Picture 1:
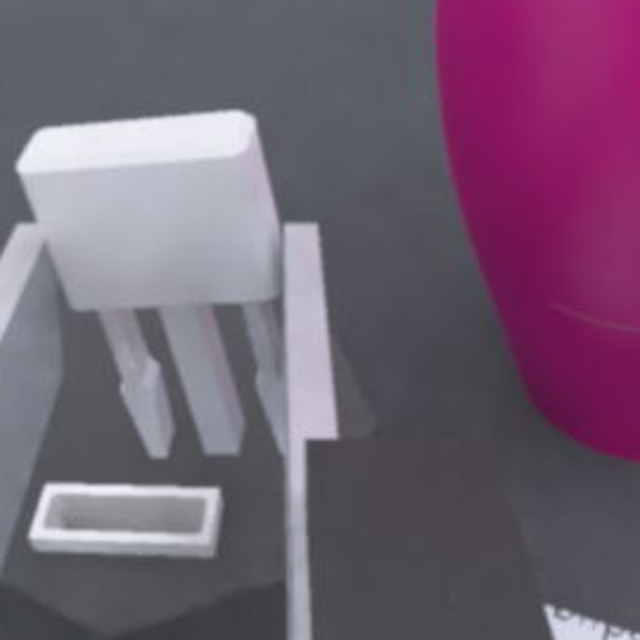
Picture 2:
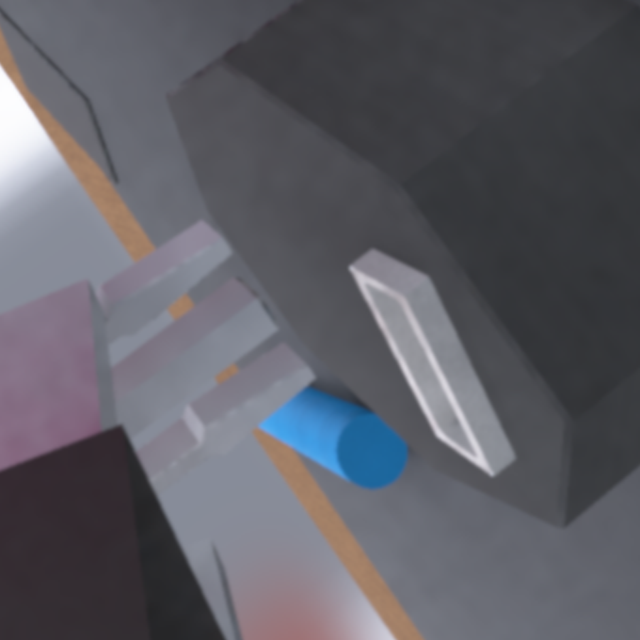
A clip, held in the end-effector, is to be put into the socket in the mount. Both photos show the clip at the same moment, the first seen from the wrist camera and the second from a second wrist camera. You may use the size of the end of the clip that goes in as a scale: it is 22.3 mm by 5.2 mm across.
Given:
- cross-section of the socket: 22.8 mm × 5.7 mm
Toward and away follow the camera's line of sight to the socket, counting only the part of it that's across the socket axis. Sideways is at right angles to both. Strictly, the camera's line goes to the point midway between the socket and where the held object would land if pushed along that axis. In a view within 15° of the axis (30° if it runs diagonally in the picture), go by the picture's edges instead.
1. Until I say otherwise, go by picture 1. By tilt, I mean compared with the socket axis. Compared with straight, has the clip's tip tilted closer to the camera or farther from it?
Closer to the camera.
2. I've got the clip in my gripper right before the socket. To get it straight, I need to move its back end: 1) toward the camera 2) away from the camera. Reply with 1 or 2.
1
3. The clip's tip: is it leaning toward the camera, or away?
toward
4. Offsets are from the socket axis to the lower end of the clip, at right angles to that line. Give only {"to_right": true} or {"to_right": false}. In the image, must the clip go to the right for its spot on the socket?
{"to_right": false}
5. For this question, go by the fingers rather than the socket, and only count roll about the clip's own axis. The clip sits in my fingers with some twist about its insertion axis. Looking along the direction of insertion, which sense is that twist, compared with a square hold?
Clockwise
